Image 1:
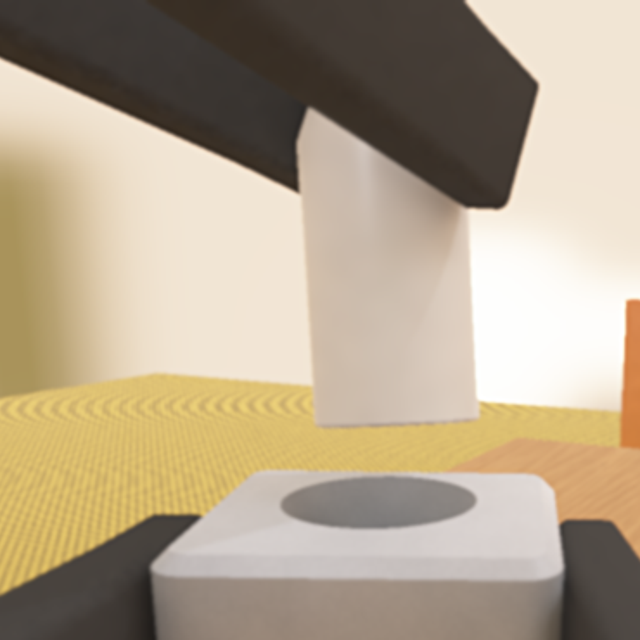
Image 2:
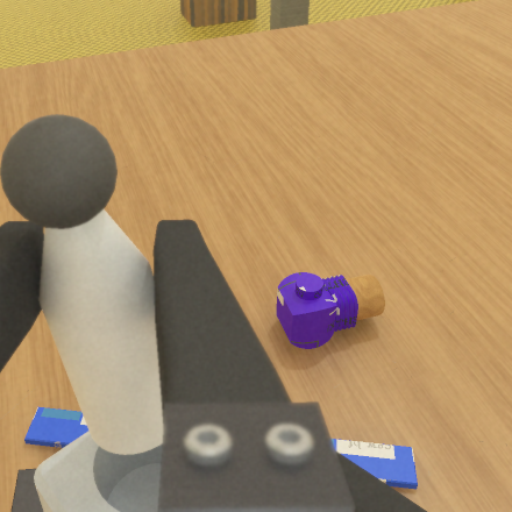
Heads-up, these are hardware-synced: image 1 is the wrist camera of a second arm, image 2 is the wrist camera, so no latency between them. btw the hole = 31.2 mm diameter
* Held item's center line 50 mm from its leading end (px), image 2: (90, 265)
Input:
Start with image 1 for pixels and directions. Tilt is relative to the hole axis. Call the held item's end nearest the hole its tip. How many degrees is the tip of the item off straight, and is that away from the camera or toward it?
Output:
9.4°, toward the camera
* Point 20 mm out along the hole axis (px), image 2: (145, 414)
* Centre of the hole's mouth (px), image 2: (150, 460)
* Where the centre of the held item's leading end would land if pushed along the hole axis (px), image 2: (141, 437)
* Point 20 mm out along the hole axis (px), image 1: (377, 376)
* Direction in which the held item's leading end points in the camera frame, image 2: [0.17, 0.85, 0.49]
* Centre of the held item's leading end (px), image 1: (398, 423)
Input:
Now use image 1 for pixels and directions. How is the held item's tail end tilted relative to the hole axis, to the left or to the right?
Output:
Left
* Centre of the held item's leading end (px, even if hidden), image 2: (137, 412)
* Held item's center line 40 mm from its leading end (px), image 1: (385, 177)
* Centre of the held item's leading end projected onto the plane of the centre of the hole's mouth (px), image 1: (399, 488)
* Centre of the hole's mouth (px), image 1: (380, 500)
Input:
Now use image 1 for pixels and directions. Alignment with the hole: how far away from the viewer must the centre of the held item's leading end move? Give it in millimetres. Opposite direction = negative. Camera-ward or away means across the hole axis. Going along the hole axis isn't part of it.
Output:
-7
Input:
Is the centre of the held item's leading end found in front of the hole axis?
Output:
No
